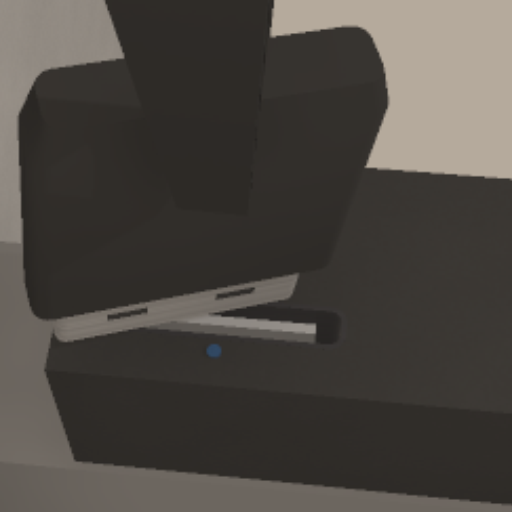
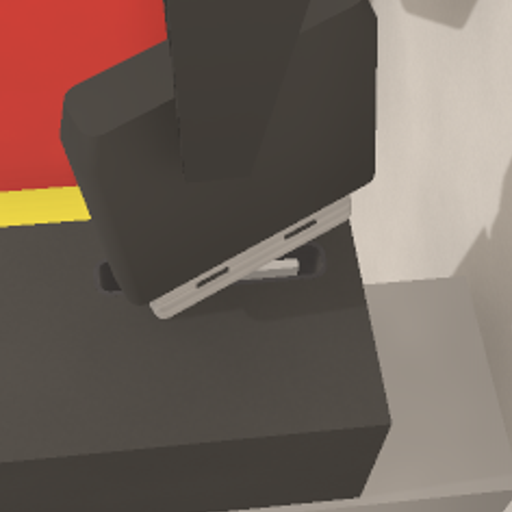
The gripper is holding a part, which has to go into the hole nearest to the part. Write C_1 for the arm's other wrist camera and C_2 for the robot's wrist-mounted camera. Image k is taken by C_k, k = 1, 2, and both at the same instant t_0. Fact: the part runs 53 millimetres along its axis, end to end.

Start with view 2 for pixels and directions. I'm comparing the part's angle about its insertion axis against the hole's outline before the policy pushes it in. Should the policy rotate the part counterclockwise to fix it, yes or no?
No.
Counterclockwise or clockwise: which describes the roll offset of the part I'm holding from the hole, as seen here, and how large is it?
Counterclockwise, 22°.
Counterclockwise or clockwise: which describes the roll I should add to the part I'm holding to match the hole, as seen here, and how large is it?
Clockwise, 22°.
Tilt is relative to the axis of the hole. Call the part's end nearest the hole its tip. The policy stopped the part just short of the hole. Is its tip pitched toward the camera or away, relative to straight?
Its tip is pitched away from the camera.
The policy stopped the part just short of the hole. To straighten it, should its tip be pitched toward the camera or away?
Its tip should be pitched toward the camera.
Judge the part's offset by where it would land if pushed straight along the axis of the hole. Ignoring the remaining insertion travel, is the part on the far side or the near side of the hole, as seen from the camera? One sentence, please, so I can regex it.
It is on the far side.
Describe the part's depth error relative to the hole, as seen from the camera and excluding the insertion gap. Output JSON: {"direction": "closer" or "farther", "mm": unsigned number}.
{"direction": "farther", "mm": 1.2}
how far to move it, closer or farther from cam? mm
closer, 1.2 mm
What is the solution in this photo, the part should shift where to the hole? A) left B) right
A
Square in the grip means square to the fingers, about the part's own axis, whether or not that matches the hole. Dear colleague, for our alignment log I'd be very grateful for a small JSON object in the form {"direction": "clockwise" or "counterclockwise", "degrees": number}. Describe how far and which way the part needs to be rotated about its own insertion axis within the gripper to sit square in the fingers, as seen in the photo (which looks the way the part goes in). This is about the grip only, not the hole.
{"direction": "clockwise", "degrees": 22}
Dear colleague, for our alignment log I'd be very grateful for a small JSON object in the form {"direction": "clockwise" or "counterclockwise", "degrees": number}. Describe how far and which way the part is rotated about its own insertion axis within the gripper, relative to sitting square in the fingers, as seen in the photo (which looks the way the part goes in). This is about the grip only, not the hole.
{"direction": "counterclockwise", "degrees": 22}
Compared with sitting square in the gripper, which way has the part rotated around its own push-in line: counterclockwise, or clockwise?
It has rotated counterclockwise, by 22 degrees.
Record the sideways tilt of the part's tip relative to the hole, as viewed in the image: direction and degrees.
Right, 8°
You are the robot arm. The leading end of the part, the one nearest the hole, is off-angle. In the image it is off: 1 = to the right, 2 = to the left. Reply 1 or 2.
1
